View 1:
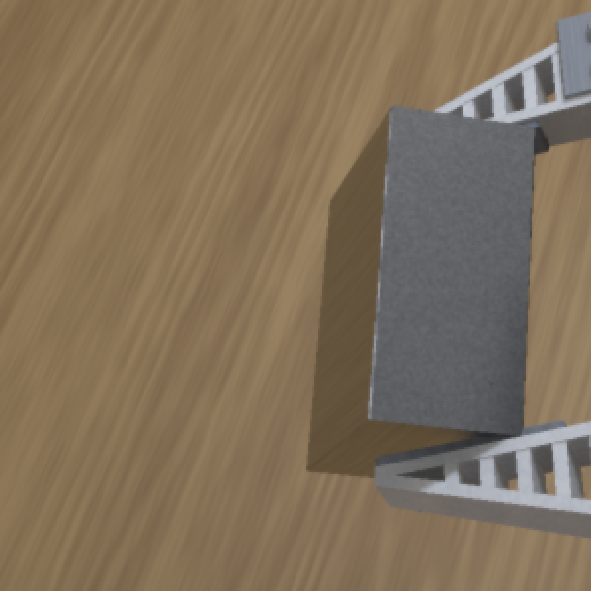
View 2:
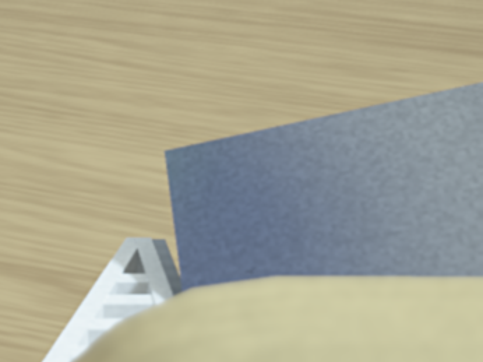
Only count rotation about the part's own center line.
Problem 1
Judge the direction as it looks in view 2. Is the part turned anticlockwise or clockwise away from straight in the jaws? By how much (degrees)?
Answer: 20° anticlockwise
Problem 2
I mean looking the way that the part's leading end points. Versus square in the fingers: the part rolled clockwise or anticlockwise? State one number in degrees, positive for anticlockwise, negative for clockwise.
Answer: 20
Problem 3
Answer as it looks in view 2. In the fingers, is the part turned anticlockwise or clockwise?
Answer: Anticlockwise
